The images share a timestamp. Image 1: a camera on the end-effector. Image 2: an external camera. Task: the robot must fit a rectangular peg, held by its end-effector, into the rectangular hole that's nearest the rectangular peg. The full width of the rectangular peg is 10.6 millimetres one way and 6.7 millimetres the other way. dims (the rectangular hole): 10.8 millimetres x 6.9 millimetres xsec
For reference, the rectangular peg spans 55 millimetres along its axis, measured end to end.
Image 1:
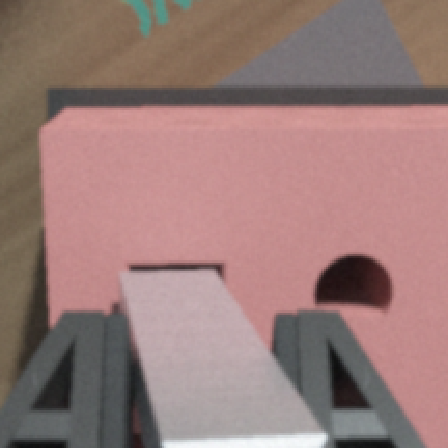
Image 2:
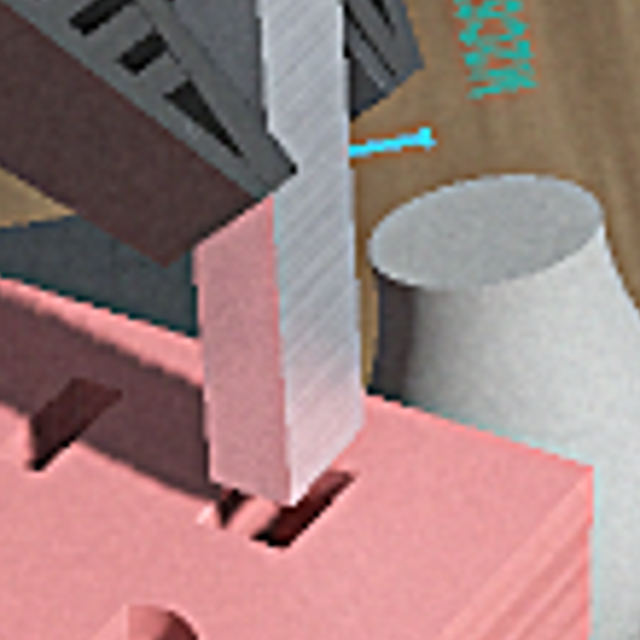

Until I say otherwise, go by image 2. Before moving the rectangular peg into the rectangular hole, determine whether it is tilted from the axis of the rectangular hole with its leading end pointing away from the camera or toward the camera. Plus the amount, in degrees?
3 deg away

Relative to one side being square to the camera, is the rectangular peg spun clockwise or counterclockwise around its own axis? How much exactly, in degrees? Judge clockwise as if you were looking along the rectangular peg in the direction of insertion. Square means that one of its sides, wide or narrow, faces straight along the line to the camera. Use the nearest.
32 deg clockwise

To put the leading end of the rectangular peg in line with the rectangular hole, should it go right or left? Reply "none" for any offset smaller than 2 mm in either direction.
none

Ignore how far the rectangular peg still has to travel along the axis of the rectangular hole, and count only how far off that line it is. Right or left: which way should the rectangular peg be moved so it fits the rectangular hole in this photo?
left

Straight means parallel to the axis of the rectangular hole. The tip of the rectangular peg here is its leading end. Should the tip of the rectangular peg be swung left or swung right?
It should be swung left.

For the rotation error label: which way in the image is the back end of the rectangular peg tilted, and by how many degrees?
Left, 2°

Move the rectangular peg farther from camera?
No

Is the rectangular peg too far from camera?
Yes
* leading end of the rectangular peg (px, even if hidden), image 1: (166, 299)
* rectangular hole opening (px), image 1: (176, 296)
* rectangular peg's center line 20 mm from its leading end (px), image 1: (186, 346)
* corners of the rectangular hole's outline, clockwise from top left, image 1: (128, 266), (223, 265), (223, 325), (129, 326)
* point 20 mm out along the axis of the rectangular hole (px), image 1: (182, 341)
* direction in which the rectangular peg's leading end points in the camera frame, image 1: [-0.13, -0.34, 0.93]
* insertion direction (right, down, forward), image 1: [-0.06, -0.34, 0.94]
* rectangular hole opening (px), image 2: (279, 495)
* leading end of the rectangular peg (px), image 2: (288, 459)
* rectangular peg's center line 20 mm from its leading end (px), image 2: (274, 241)
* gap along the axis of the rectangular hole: 2.6 mm
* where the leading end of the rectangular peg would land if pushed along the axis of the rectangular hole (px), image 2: (289, 488)
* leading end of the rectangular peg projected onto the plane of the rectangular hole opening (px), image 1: (166, 294)
